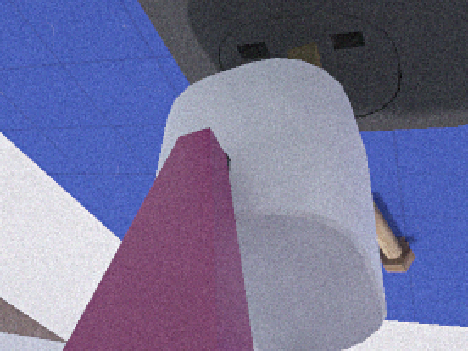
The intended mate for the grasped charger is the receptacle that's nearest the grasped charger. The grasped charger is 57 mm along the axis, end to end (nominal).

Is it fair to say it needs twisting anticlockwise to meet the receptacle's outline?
No

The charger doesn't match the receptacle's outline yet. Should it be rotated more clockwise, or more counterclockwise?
It should be rotated more clockwise.

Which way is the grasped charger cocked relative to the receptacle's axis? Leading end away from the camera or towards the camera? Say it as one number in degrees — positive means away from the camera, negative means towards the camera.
+16

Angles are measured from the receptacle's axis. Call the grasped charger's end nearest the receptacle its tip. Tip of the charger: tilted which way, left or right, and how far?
6° to the left

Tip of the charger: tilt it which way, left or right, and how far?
6° to the right

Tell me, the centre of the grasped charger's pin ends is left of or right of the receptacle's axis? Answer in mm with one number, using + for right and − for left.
-7.6

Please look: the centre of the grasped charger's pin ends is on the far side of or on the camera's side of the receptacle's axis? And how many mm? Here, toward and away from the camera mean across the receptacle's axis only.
far side, 1.2 mm
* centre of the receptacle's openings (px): (308,74)
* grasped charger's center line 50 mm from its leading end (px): (267,270)
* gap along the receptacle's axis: 8.4 mm
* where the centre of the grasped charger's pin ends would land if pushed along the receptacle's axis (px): (276,72)
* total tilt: 18 degrees
